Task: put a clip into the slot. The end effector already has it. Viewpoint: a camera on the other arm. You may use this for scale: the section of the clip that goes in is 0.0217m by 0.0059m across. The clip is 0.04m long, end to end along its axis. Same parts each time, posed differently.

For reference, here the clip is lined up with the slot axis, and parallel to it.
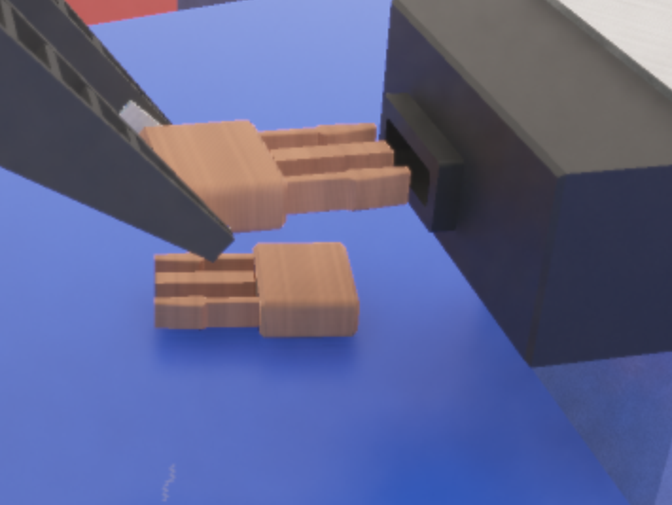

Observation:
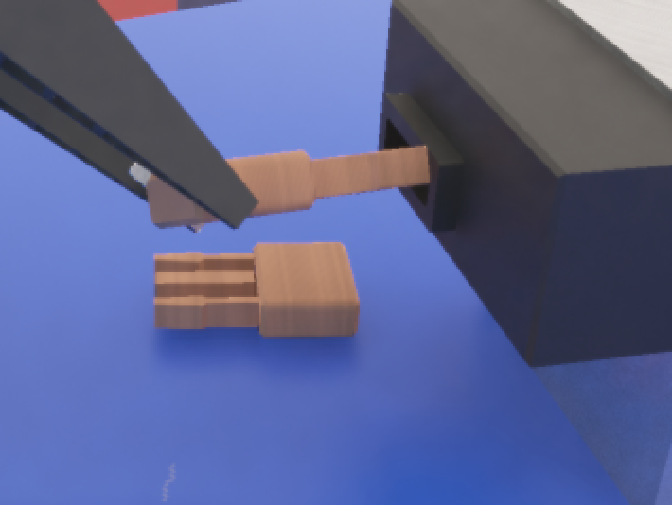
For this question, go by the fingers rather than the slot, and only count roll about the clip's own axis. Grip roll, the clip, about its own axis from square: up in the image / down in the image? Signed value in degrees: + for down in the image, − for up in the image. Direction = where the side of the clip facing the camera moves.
0
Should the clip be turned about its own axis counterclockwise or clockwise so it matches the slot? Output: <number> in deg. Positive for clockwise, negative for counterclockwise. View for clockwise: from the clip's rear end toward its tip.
29
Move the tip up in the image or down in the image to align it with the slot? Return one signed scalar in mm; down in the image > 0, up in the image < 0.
-1.3
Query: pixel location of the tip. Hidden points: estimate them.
(400, 169)

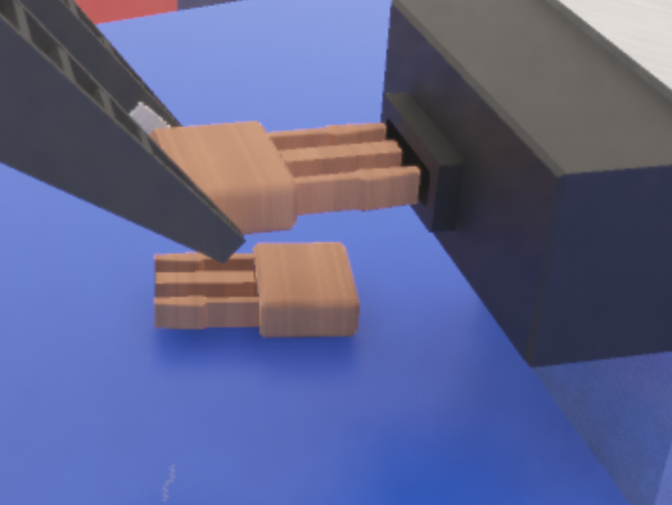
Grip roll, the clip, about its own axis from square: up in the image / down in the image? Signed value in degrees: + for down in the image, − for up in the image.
0
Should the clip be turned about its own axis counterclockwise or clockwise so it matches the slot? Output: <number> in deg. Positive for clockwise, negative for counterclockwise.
0
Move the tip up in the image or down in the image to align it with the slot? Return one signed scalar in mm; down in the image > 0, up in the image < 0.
-0.1
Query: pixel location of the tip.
(399, 162)

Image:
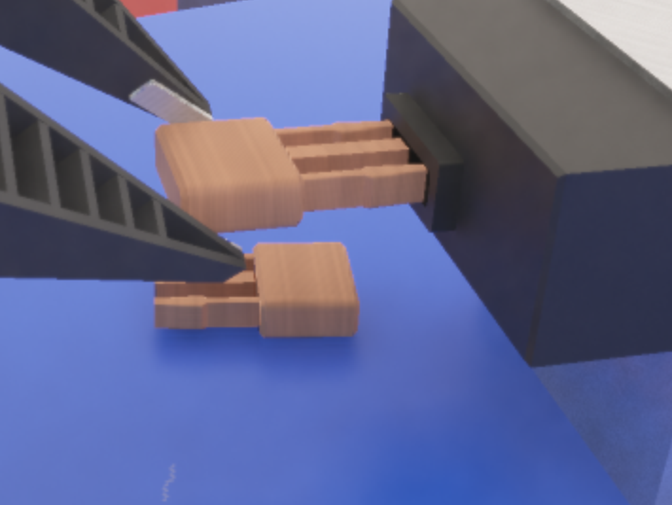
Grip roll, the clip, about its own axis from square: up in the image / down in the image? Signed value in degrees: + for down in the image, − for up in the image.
-28
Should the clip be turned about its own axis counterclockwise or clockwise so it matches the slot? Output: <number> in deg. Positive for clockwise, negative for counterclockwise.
0
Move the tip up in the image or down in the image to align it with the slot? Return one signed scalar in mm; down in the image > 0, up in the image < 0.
0.2
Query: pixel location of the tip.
(405, 160)

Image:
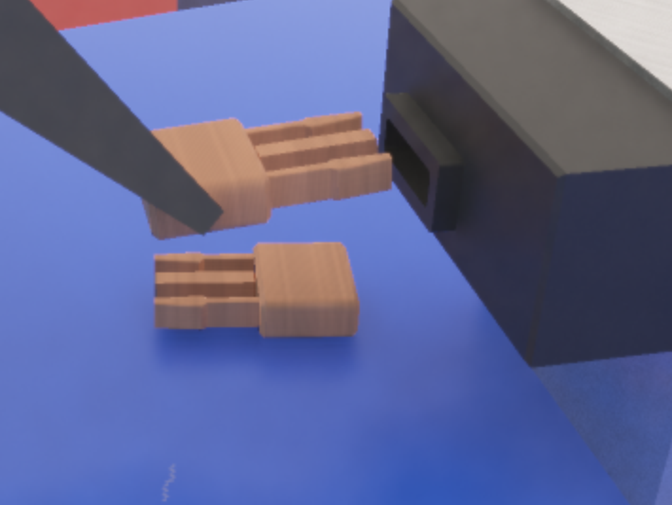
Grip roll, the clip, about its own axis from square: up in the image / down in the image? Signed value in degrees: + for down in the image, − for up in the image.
15
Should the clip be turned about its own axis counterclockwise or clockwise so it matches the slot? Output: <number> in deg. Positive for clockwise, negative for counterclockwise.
1
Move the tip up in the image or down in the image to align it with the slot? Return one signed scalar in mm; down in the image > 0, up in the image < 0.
2.3
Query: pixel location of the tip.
(375, 149)

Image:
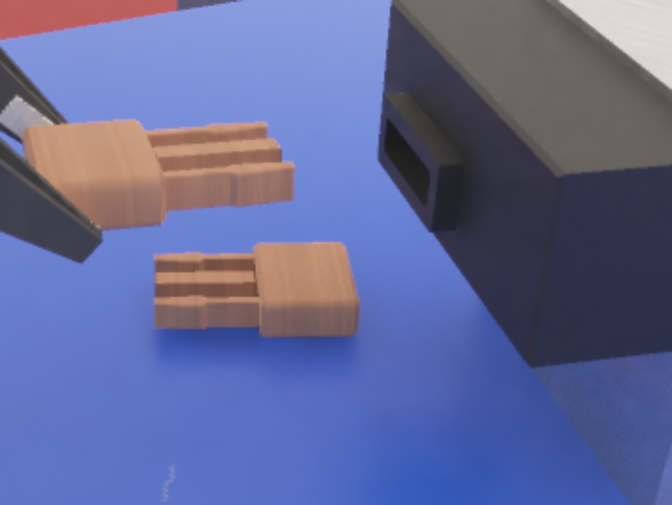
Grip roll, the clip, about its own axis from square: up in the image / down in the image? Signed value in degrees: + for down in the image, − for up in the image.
-3
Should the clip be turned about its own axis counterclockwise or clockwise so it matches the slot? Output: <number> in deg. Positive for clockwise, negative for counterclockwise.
3
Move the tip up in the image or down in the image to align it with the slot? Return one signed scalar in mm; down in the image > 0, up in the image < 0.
1.8
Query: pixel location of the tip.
(278, 160)
